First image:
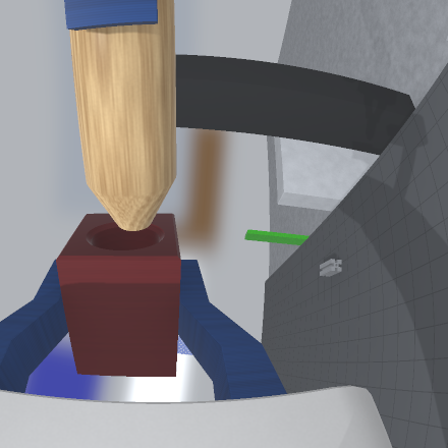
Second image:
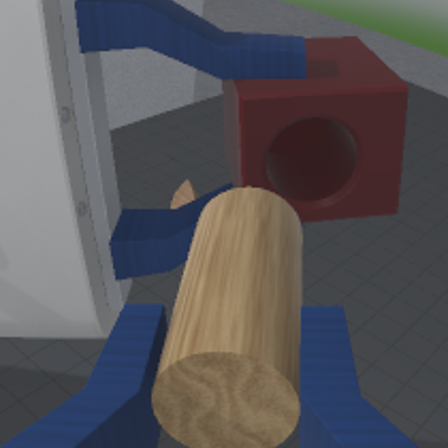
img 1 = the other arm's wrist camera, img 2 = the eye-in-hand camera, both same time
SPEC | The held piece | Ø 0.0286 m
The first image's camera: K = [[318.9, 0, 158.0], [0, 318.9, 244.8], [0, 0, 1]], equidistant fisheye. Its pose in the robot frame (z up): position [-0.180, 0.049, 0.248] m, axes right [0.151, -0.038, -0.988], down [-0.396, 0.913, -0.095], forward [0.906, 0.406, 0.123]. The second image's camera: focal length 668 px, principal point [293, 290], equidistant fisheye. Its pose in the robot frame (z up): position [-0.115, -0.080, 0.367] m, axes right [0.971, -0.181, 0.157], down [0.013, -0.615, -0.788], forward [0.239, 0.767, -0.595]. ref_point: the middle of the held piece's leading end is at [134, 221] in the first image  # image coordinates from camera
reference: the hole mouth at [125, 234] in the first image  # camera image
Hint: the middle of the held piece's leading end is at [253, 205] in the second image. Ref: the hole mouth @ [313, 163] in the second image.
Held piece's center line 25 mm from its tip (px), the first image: [129, 152]
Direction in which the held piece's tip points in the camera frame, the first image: [0.03, 0.81, 0.58]
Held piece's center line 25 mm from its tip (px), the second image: [247, 249]
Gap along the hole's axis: 12.6 mm
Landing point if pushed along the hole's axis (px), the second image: [248, 185]
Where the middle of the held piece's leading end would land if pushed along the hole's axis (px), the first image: [135, 255]
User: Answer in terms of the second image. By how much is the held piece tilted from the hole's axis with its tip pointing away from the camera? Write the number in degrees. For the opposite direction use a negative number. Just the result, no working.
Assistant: 5
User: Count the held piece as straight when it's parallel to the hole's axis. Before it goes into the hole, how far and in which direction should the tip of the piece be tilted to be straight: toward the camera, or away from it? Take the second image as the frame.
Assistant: 5° toward the camera
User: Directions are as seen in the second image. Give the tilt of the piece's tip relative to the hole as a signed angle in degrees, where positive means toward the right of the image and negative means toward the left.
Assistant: +11°
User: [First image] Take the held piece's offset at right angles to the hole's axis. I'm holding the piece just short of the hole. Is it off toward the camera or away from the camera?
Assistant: It's off toward the camera.
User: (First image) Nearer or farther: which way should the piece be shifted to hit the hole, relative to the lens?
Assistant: Farther
